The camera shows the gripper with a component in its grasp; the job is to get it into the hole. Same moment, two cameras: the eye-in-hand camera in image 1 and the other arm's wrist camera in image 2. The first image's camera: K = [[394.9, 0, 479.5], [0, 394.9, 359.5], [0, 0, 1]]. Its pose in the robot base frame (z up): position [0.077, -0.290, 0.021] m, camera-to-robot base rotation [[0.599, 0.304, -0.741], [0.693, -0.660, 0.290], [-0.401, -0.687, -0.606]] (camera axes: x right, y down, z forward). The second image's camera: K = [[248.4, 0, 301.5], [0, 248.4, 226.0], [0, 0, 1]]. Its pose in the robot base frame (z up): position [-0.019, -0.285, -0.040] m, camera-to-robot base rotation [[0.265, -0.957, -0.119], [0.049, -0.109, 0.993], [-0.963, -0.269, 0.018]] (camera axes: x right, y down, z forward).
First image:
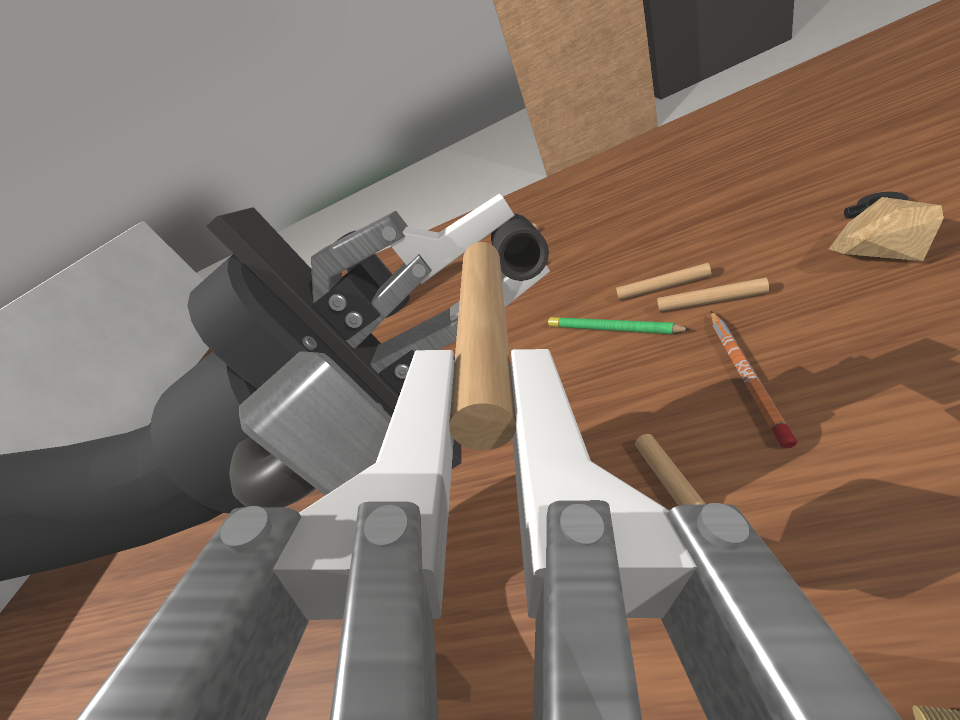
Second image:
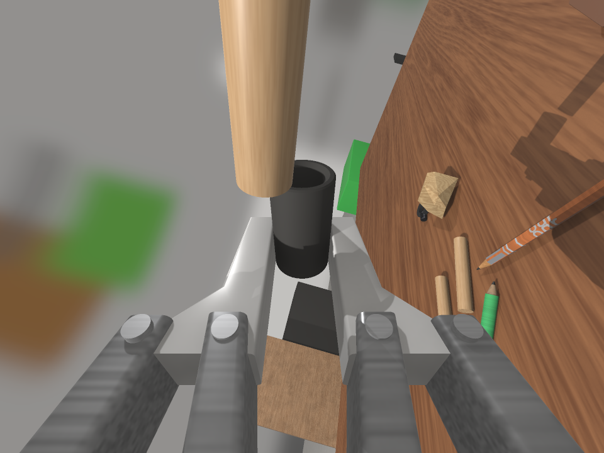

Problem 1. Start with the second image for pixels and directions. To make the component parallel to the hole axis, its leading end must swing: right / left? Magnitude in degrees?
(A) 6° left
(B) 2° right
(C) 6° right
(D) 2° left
C

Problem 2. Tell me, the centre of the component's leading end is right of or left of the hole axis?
Left

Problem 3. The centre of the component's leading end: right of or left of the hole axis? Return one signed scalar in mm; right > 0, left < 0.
-8

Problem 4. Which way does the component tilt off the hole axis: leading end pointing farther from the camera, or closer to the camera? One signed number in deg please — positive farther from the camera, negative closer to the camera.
+7

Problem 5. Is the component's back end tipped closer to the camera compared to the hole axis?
Yes

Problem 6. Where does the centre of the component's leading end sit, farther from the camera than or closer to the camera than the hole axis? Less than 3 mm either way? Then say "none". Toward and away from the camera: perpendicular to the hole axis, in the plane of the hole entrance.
Closer
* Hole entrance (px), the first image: (522, 255)
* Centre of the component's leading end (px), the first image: (481, 259)
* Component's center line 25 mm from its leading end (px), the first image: (481, 300)
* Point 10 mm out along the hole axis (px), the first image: (527, 263)
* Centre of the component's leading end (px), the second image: (264, 179)
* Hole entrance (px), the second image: (301, 173)
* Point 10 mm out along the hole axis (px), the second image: (301, 130)
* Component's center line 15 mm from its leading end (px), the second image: (264, 97)
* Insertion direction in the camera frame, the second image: [0.00, 0.77, 0.63]
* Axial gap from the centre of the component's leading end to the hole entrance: 4 mm
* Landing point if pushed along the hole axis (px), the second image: (266, 197)
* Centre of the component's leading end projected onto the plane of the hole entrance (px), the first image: (480, 256)

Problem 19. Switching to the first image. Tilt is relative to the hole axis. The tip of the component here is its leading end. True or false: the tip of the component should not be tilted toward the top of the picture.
True

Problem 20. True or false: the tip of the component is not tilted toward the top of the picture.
False
